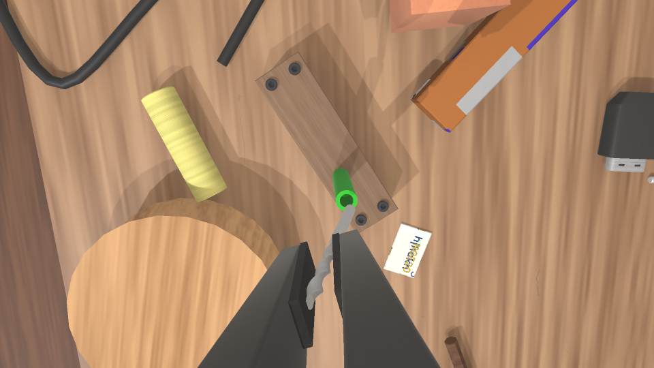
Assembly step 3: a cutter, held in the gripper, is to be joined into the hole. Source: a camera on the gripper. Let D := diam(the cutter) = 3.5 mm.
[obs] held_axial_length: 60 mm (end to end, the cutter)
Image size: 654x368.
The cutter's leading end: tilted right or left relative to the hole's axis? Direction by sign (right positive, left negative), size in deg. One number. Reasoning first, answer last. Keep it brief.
Leading end at [350, 209]
50 mm back along its center line: [320, 278]
If it were straight, that would be at [365, 272]
The difference has a component of 46.2 px left
At about 4.58 px/mm, that's 46.2 / 4.58 = 10.1 mm
Its tail end leans asin(10.1 / 50) = 12° that way, so its leading end points right
Answer: 12
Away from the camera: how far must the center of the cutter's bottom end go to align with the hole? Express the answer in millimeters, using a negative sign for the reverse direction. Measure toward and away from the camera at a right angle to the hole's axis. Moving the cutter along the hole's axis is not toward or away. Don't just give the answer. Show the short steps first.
Leading end at [350, 209], hole at [346, 200]
Gap along the axis ≈ 6.4 mm
Pushed straight in, it lands at [348, 204]
Its miss has a component of 3.9 px away from the camera
Scale that way ≈ 2.73 px/mm
Offset = 3.9 / 2.73 = 1.4 mm
Answer: -1.4
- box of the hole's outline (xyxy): [339, 194, 353, 207]
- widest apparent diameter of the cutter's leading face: 10 px
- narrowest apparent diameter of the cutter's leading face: 10 px
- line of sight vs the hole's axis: 15 degrees
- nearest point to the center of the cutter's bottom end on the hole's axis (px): [347, 205]
